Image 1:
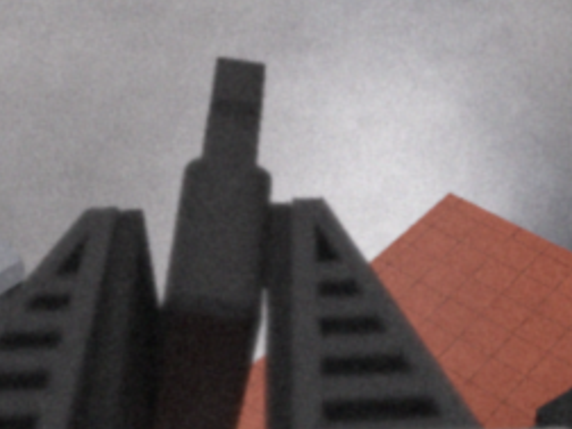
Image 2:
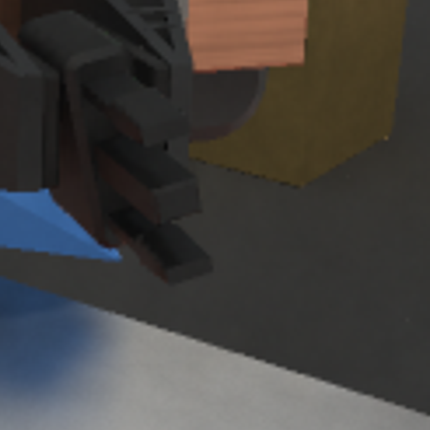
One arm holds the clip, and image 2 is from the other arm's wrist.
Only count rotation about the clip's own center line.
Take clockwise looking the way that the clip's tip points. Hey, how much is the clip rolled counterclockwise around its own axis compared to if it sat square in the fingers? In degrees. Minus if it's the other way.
-13
